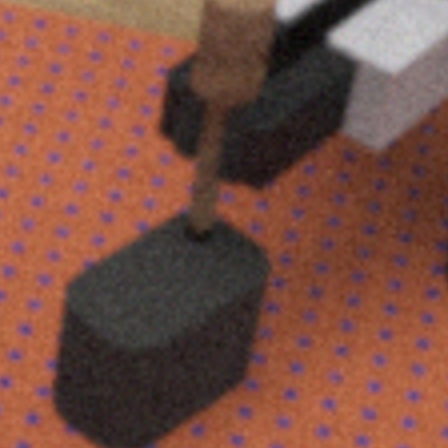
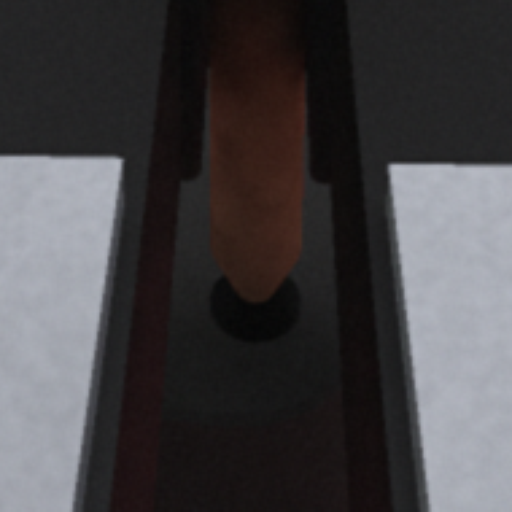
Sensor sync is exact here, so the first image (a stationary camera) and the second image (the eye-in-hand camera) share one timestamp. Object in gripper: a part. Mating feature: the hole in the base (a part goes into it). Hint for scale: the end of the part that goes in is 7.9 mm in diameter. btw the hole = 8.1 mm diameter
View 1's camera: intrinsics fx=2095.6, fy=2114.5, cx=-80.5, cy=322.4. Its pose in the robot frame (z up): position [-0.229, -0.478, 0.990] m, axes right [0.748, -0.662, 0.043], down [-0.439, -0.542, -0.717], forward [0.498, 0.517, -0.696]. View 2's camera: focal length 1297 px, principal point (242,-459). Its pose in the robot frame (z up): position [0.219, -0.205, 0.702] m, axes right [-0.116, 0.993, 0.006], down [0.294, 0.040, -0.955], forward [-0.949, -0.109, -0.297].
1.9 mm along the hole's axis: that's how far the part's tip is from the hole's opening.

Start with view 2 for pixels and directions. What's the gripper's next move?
It's lined up and straight, so slide it straight in.
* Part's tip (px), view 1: (199,228)
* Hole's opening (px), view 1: (197,234)
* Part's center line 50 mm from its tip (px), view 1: (225,84)
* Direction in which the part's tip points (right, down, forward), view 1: [-0.05, 0.72, 0.70]
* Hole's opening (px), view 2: (255,302)
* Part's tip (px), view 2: (255,285)
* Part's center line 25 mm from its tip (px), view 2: (257,45)
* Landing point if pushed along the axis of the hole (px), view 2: (255,303)
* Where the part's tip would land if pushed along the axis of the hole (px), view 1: (198,234)
